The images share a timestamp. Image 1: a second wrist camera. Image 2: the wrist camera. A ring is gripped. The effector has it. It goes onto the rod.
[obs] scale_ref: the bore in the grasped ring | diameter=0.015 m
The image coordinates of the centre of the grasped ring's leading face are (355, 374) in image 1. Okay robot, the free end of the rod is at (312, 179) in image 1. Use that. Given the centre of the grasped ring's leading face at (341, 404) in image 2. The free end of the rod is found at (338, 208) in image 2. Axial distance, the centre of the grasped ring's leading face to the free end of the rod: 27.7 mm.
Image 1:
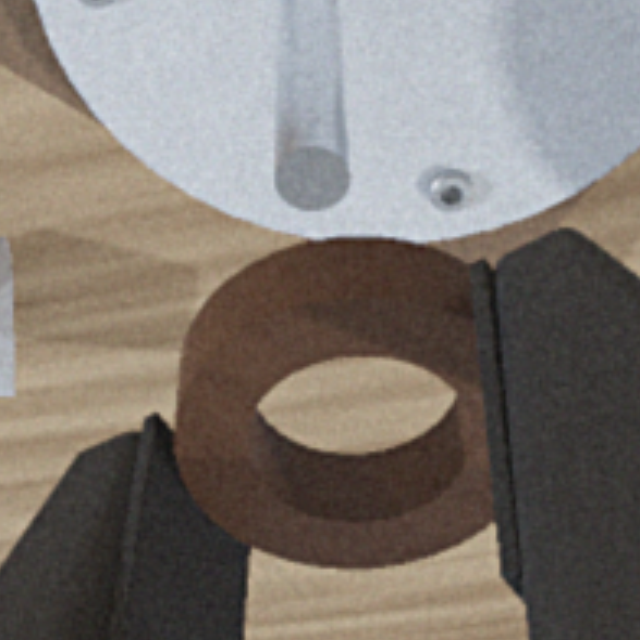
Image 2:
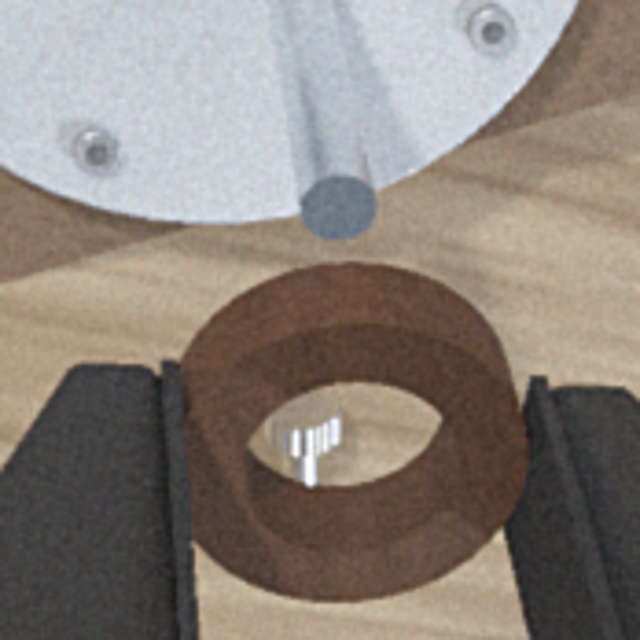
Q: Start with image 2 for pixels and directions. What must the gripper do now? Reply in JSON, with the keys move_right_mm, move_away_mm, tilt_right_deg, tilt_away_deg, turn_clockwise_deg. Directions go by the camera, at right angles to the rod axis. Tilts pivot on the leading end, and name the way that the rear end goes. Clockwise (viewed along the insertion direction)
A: {"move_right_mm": 2.3, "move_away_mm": 1.4, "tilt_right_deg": 0, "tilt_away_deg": 0, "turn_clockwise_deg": 0}
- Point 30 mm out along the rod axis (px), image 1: (318, 402)
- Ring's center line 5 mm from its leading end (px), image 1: (358, 419)
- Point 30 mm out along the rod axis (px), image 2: (378, 434)
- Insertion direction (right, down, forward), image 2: [0.06, -0.60, 0.80]
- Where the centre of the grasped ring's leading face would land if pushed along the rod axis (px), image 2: (308, 198)
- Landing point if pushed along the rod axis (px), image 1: (343, 171)

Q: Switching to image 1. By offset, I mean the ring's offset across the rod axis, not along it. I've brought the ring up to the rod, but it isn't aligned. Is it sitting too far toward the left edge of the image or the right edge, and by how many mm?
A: The right edge, 2.6 mm

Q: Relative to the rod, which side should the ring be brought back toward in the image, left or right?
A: Left
